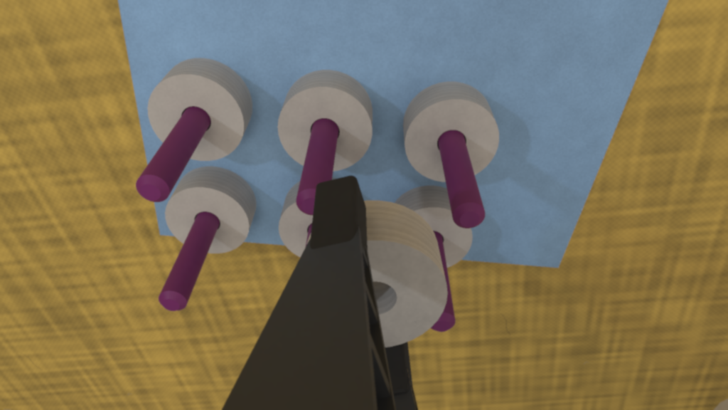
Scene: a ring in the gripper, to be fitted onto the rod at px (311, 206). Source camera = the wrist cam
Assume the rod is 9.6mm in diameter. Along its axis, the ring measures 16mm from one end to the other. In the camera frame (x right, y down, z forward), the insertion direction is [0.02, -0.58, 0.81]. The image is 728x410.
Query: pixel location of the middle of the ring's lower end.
(372, 254)
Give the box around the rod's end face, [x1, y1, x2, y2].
[301, 197, 321, 214]
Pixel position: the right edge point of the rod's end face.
(321, 207)
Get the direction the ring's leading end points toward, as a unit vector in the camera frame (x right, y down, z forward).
[-0.02, -0.56, 0.83]
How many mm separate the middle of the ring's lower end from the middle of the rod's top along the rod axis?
20.1 mm
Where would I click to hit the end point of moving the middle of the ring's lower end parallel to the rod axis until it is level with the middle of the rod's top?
(372, 209)
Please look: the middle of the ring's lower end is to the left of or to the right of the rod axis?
right
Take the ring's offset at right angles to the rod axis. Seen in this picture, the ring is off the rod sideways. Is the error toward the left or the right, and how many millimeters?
Toward the right, 17.7 mm
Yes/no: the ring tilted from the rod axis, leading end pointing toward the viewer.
no
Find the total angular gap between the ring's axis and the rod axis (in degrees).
3
